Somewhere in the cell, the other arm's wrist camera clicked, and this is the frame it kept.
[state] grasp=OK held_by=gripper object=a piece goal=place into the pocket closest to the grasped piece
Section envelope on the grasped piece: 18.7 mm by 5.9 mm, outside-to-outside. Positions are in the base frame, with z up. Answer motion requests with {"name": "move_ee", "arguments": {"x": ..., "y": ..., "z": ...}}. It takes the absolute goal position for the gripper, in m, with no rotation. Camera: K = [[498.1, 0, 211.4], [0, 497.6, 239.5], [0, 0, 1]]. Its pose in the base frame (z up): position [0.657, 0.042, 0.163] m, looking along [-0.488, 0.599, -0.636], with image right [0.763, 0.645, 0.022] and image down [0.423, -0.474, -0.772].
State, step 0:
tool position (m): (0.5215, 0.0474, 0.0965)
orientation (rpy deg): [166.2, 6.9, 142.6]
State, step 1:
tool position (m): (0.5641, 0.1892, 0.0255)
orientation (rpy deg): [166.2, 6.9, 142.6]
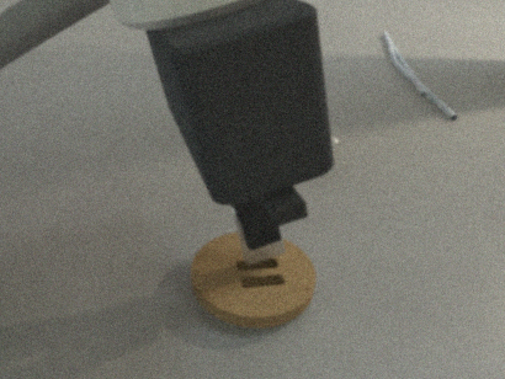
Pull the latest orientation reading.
[166.2, 6.9, 142.6]

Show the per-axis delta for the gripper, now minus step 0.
(0.0426, 0.1418, -0.0710)

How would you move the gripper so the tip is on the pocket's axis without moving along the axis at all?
{"name": "move_ee", "arguments": {"x": 0.5623, "y": 0.1859, "z": 0.0255}}
